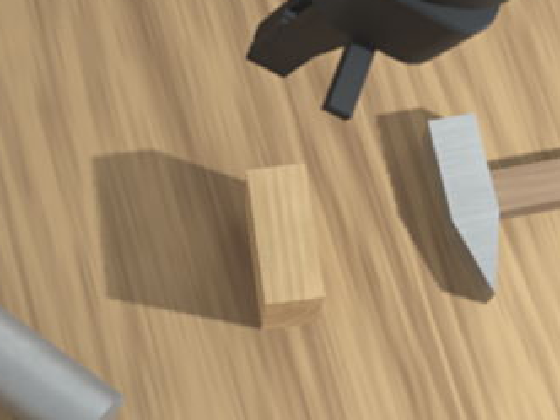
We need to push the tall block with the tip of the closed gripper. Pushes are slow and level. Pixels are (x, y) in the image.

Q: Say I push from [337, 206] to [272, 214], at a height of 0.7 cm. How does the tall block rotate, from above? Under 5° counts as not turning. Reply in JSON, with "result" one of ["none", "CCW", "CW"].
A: {"result": "CCW"}
